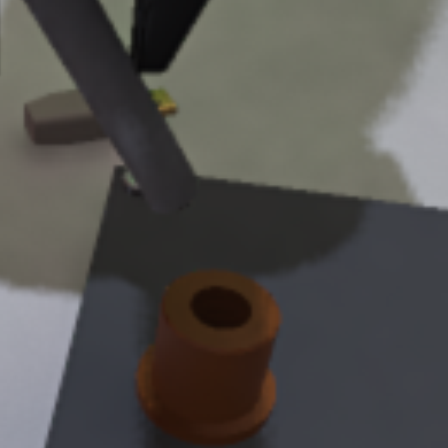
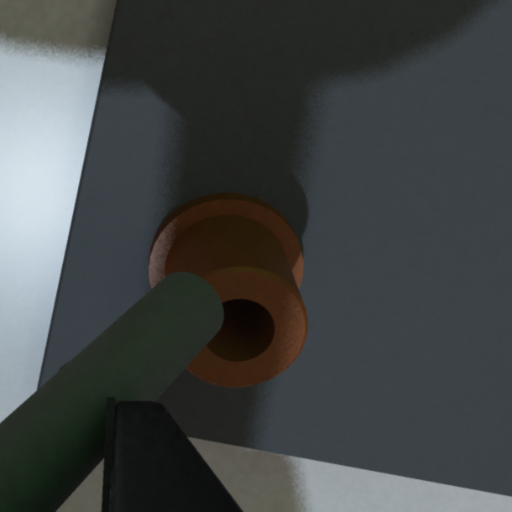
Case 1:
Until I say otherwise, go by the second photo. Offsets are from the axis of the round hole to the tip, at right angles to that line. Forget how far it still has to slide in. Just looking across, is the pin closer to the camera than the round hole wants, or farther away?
closer

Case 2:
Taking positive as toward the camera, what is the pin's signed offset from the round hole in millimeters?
+10.4 mm

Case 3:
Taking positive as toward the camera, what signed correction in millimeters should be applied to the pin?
-10.4 mm

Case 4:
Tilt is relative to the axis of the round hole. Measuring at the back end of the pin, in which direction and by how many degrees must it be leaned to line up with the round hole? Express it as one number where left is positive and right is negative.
-29.4°

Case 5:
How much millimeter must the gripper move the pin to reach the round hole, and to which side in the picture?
4.0 mm to the right
